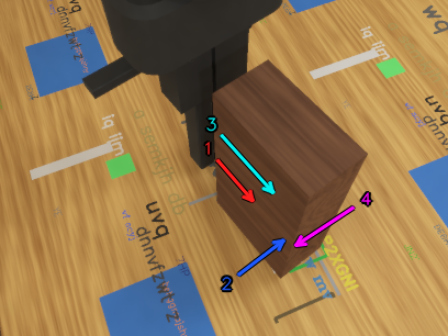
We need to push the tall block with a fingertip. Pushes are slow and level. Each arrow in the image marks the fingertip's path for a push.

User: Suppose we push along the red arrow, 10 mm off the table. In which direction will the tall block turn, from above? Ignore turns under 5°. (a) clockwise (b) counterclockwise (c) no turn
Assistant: c
